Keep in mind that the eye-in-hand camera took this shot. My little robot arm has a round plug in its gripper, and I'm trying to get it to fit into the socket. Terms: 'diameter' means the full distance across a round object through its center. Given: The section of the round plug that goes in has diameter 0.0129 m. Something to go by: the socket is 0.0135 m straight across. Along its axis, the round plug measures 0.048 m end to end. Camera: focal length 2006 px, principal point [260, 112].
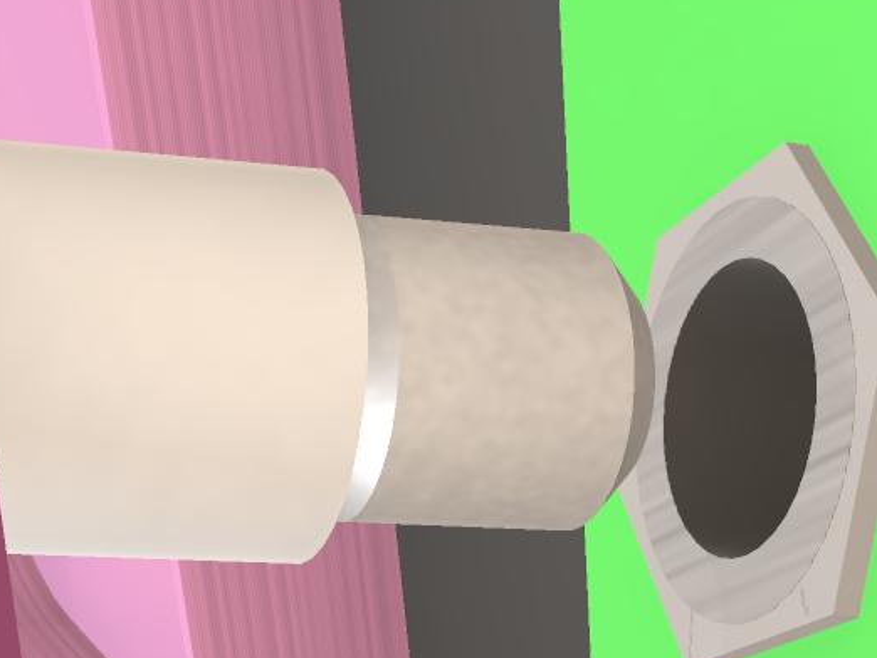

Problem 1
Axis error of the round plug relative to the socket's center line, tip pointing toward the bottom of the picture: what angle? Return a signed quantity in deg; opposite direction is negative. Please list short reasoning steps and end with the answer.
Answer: Tip at [606, 382]
20 mm back along its center line: [163, 354]
If it were straight, that would be at [165, 324]
The difference has a component of 30.2 px toward the bottom of the picture
At about 24.49 px/mm, that's 30.2 / 24.49 = 1.2 mm
Its tail end leans asin(1.2 / 20) = 3° that way, so its tip points toward the top of the picture
So: -3
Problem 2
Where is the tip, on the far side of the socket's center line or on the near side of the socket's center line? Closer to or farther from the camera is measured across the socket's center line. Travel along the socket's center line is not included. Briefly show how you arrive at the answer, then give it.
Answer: Tip at [606, 382], socket at [735, 406]
Gap along the axis ≈ 6.7 mm
Pushed straight in, it lands at [744, 400]
Its miss has a component of 8.0 px to the near side
Scale that way ≈ 11.35 px/mm
Offset = 8.0 / 11.35 = 0.7 mm
So: near side
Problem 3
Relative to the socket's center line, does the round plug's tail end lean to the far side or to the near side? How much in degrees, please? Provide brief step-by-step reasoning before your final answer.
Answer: If it were straight, the round plug would be seen about 64° from end-on
It's seen about 64° from end-on
Its tail end leans 64 - 64 = 0°
So: 0°
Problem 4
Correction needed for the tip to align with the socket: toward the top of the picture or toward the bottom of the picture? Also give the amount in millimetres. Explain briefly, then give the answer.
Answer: Tip at [606, 382], socket at [735, 406]
Gap along the axis ≈ 6.7 mm
Pushed straight in, it lands at [744, 400]
Its miss has a component of 6.9 px toward the top of the picture
Scale that way ≈ 22.46 px/mm
Offset = 6.9 / 22.46 = 0.3 mm
So: down, 0.3 mm
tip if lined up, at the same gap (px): [599, 388]
